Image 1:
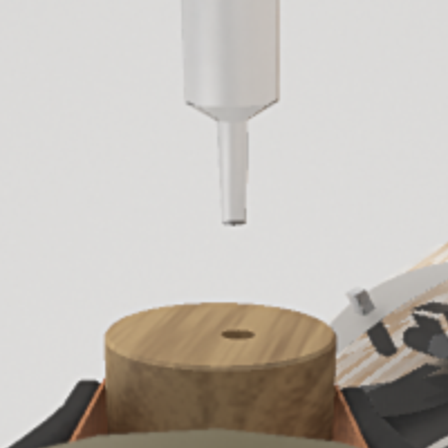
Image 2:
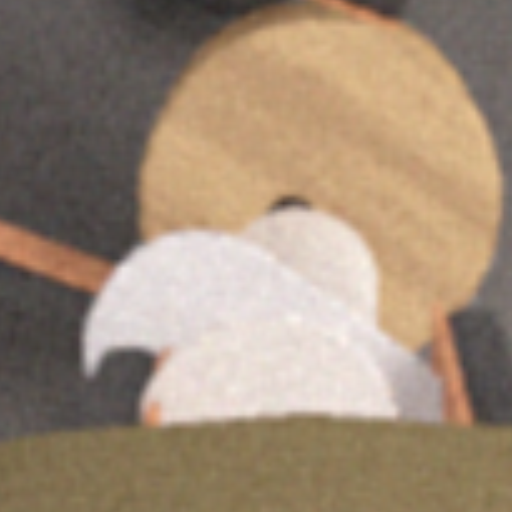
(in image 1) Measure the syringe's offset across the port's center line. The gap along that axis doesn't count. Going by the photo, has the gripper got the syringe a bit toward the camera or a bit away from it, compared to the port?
A bit away from the camera, 1.4 mm.
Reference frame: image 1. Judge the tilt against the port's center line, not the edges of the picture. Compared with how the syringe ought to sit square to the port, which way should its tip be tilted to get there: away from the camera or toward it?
Toward it
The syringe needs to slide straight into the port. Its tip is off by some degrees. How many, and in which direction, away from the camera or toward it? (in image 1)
3 degrees, away from the camera.
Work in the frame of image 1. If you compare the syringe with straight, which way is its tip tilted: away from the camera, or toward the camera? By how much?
Away from the camera, 3 degrees
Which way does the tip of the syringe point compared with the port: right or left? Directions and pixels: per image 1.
Right
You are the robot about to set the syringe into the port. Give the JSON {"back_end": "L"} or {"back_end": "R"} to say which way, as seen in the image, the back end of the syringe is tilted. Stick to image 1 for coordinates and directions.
{"back_end": "L"}
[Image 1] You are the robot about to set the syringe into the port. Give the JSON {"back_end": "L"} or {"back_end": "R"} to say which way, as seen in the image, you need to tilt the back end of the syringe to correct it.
{"back_end": "R"}
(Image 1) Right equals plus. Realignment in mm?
0.9 mm
